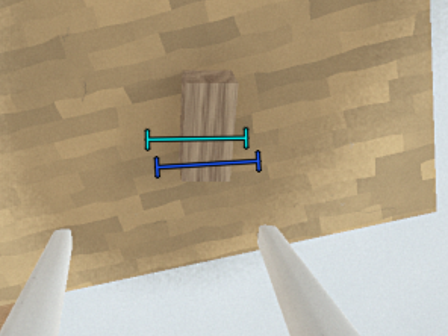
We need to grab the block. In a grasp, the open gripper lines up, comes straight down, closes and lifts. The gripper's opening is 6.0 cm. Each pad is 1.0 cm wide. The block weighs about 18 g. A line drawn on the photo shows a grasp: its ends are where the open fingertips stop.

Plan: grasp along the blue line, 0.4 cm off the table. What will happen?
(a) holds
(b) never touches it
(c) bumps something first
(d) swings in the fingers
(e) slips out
a
